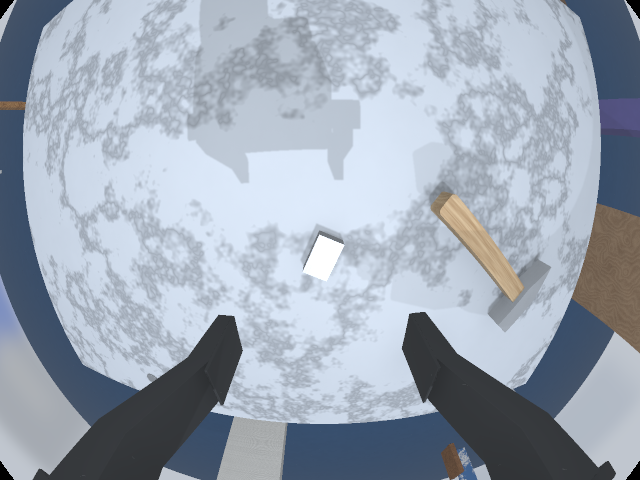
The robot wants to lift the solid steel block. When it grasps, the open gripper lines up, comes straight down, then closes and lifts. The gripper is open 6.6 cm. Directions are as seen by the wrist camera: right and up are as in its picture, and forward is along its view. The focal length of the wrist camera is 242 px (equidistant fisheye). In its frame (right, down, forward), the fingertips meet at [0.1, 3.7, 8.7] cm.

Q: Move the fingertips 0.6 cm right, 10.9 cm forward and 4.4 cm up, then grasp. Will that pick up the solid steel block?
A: No

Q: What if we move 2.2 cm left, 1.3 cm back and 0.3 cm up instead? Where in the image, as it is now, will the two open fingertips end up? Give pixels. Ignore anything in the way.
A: [175, 331] and [357, 341]

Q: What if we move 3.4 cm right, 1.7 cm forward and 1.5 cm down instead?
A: [324, 352] and [452, 339]

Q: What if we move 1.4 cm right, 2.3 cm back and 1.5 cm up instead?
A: [257, 318] and [472, 307]

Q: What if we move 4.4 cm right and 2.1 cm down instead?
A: [347, 382] and [482, 360]
